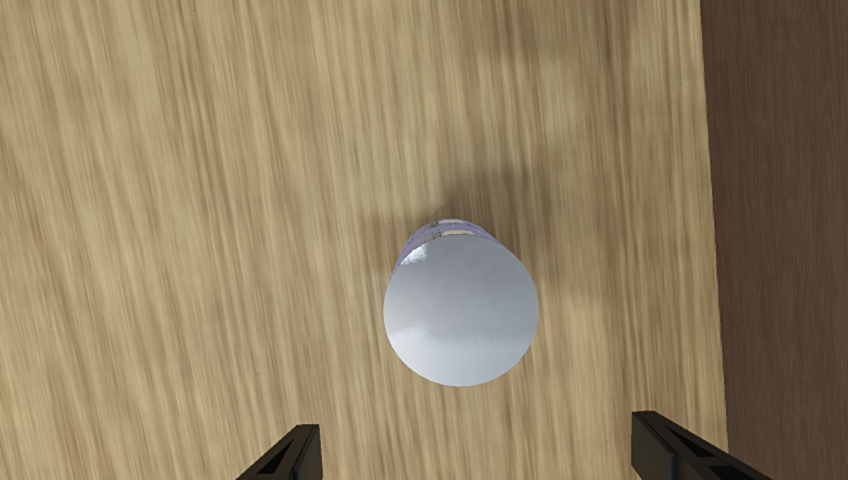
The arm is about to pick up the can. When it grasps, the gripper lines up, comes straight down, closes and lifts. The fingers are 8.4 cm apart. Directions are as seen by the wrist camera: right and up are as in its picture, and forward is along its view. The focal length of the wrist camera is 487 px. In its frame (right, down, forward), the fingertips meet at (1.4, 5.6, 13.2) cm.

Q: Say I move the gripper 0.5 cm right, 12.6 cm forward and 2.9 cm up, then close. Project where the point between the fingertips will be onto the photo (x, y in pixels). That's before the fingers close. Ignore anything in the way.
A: (459, 290)

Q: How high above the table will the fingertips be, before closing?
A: 8.3 cm

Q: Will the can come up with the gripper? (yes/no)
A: yes

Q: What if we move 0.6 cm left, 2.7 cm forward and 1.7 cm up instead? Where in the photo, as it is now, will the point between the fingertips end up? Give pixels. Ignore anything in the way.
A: (448, 358)

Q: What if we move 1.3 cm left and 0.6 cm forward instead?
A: (426, 435)

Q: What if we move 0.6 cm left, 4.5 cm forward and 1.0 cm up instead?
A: (445, 365)

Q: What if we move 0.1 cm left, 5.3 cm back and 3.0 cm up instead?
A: (500, 397)

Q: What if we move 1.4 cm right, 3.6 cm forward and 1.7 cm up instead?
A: (505, 351)

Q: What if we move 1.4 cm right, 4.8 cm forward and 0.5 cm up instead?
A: (499, 377)

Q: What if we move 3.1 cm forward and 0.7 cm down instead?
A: (465, 425)

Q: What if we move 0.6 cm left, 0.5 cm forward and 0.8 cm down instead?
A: (453, 465)
